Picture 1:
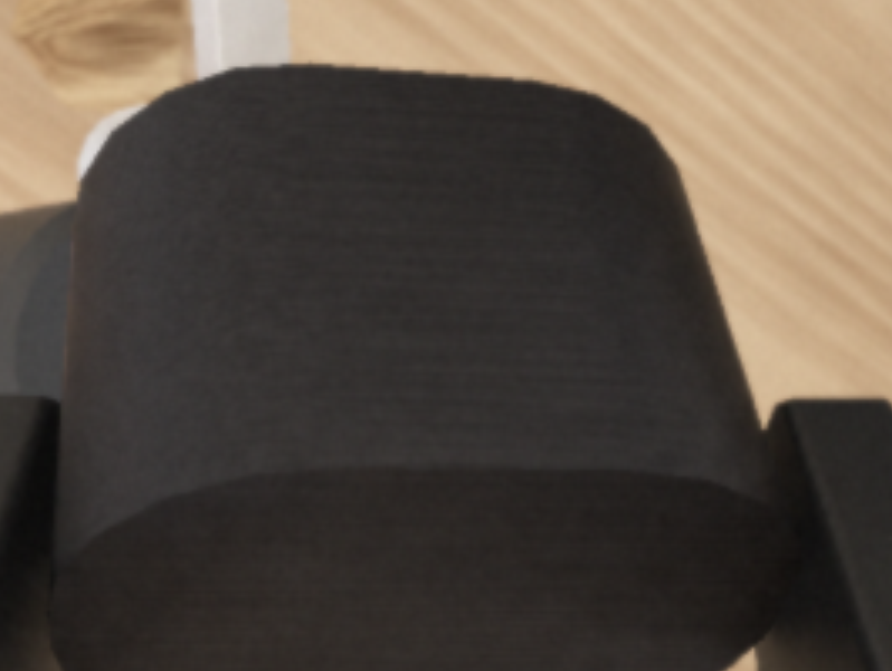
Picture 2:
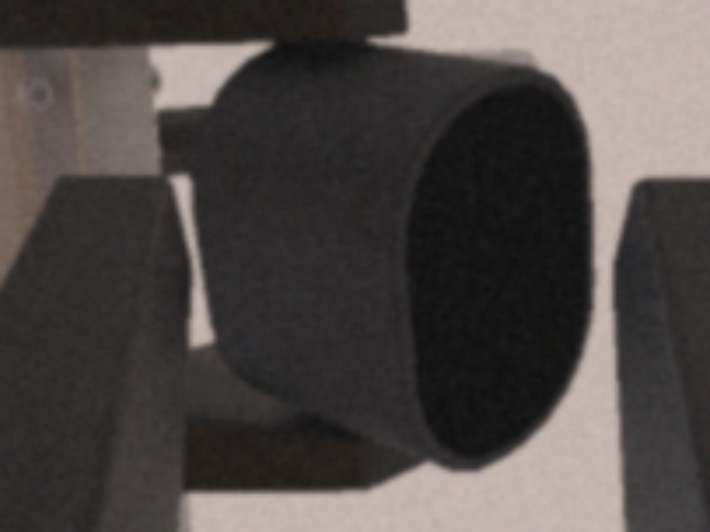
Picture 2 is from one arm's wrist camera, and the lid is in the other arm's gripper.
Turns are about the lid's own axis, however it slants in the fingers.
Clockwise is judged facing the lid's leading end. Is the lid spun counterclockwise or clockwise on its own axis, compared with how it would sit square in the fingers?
Counterclockwise
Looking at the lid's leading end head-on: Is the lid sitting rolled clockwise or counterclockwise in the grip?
Counterclockwise
